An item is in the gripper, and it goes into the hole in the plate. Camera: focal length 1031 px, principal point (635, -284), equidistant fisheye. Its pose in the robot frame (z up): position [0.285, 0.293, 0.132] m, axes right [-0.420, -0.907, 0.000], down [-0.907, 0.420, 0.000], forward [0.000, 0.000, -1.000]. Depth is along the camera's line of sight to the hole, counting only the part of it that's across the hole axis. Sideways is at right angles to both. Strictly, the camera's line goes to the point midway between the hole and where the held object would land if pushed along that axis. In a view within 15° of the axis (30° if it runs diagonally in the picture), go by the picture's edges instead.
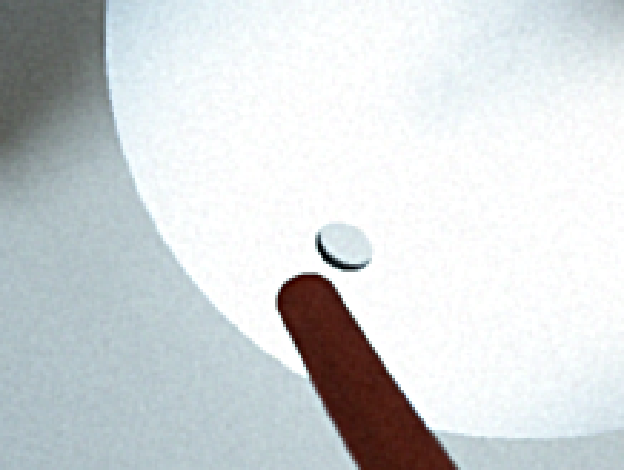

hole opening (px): (343, 247)
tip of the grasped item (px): (306, 300)
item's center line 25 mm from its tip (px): (394, 448)
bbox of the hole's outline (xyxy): [313, 219, 374, 273]
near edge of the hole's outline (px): (356, 224)
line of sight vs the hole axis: 34°
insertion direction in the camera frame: [0.00, 0.00, 1.00]
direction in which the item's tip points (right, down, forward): [-0.53, 0.01, 0.85]
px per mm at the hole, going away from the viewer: 6.7
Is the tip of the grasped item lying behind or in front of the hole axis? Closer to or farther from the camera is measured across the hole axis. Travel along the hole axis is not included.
in front
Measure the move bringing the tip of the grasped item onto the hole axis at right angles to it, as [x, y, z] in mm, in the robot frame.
[-4.3, 4.7, 0.0]
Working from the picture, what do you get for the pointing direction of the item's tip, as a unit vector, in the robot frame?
[0.21, 0.48, -0.85]
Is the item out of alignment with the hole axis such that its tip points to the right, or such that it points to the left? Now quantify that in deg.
left, 27°
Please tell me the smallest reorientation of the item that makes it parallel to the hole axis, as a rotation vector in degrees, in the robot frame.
[-29, 13, 0]
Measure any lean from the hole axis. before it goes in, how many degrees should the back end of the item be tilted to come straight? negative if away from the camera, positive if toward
-17°
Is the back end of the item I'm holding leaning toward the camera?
Yes.
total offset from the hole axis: 6.3 mm
